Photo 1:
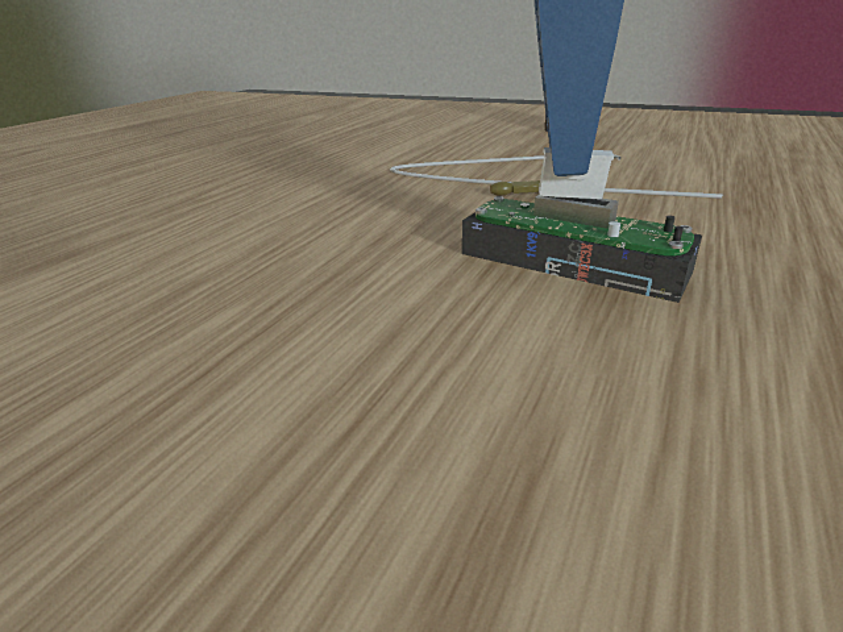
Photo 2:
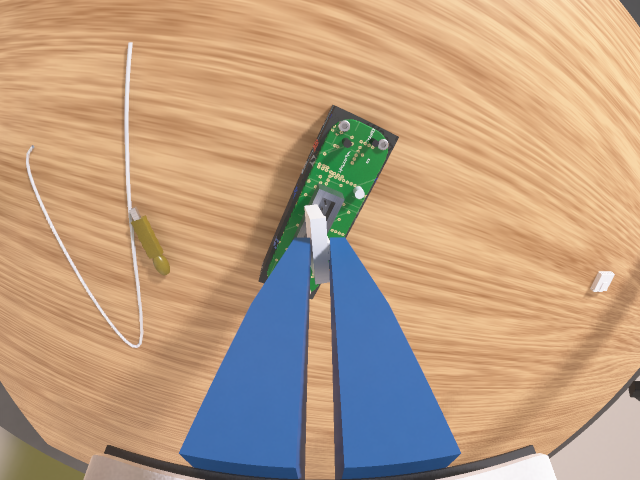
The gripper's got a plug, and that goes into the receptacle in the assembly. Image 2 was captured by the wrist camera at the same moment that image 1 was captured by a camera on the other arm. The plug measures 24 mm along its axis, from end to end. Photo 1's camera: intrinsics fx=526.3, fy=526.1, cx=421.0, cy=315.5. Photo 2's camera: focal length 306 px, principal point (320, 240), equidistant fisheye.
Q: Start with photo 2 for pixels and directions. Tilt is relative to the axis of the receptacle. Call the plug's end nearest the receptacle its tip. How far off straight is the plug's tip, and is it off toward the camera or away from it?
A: 3.5°, away from the camera
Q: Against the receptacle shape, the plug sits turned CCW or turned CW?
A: CCW
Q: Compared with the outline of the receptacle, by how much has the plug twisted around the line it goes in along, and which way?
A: Anticlockwise, 27.6°.
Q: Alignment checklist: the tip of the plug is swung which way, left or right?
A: left
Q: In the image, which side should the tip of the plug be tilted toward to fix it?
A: Right
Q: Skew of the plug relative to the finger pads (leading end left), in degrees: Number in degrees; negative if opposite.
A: 9.8
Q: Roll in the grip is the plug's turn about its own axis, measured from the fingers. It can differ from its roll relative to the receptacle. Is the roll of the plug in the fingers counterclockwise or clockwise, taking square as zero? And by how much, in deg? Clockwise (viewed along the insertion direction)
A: Counterclockwise, 3.8°
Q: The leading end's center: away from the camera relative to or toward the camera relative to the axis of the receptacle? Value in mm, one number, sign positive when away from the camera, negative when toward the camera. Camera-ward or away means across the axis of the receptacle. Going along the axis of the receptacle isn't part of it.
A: 3.2
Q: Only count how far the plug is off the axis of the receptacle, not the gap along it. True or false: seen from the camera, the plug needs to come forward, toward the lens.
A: True
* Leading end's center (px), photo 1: (569, 195)
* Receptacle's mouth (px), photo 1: (576, 199)
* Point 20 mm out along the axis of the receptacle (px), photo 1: (580, 160)
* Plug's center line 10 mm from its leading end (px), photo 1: (573, 177)
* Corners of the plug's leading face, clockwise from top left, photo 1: (538, 190), (599, 194), (601, 199), (539, 196)
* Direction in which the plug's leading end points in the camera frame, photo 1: [-0.02, 0.79, 0.62]
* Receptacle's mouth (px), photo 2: (316, 226)
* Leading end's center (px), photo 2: (312, 233)
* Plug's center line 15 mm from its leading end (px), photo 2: (317, 245)
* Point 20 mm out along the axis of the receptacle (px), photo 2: (317, 244)
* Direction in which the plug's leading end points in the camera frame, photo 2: [-0.17, -0.39, 0.90]
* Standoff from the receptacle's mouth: 1.5 mm
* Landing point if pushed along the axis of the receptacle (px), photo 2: (312, 232)
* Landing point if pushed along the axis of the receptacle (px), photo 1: (569, 197)
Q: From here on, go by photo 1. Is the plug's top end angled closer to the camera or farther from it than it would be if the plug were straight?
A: It's angled closer to the camera.
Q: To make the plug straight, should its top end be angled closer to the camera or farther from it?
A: It should be angled farther from the camera.
